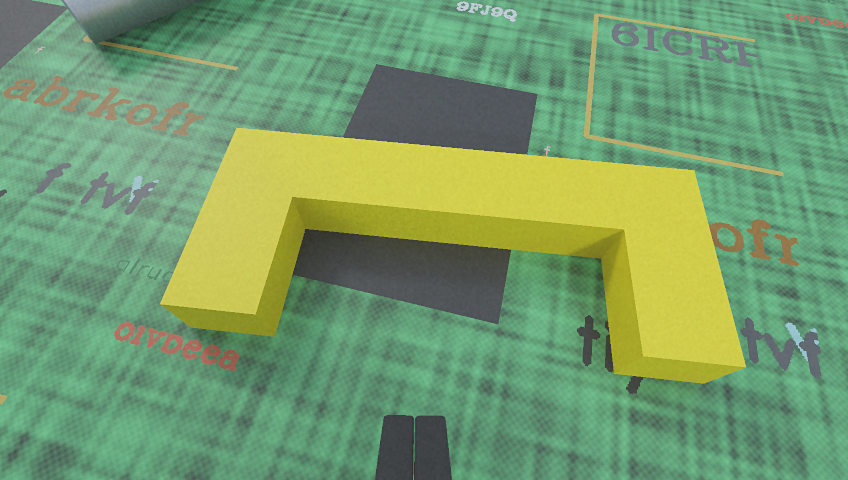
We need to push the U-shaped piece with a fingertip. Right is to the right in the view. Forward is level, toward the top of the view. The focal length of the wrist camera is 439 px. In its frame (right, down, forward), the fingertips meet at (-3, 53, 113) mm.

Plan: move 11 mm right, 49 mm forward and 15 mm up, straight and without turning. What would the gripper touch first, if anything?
Nothing
